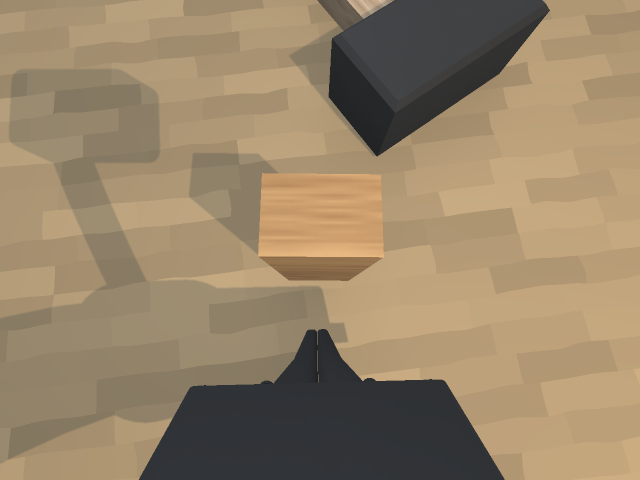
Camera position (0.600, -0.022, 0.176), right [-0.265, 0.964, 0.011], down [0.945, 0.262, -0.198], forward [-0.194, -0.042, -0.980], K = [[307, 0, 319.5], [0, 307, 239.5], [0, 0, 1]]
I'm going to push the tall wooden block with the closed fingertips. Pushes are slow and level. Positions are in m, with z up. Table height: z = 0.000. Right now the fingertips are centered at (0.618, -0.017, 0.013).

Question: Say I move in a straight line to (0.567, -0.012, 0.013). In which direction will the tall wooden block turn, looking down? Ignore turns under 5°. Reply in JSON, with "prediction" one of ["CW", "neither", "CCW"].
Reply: {"prediction": "CCW"}
